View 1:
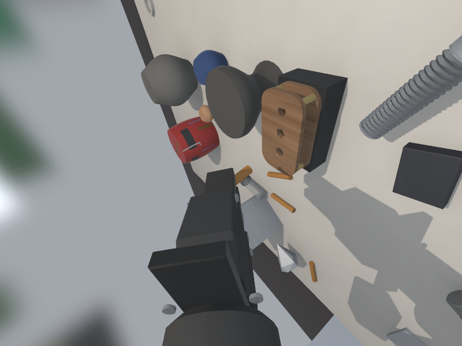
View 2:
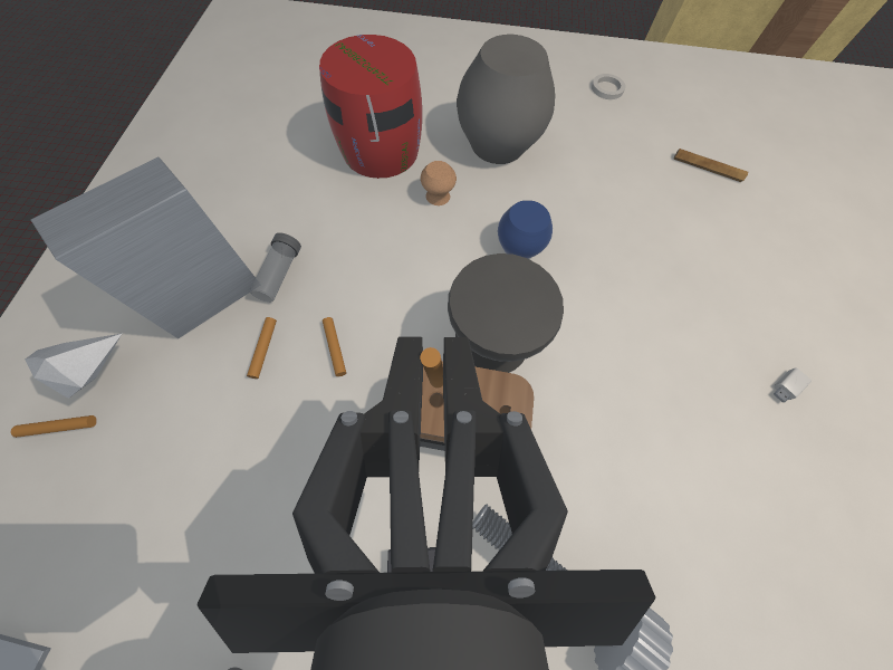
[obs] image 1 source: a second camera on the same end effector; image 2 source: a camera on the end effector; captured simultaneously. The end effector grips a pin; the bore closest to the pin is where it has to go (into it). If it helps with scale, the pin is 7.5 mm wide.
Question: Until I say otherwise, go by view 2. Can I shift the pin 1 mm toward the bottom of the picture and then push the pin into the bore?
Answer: No. Swing the pin's tail end 4° right and 6° toward the top of the picture, pivoting on its leading end. Then make that move, and slide it straight in.
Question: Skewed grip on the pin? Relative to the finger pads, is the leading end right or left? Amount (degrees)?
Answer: Right, 4°
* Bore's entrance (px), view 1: (279, 152)
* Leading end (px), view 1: (249, 169)
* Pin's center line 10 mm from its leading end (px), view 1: (240, 175)
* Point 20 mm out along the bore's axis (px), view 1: (262, 162)
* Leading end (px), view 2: (437, 380)
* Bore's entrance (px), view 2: (436, 399)
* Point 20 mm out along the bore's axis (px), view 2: (437, 389)
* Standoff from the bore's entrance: 34 mm
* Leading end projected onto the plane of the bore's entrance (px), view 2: (436, 398)
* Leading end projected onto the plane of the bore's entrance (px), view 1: (278, 152)
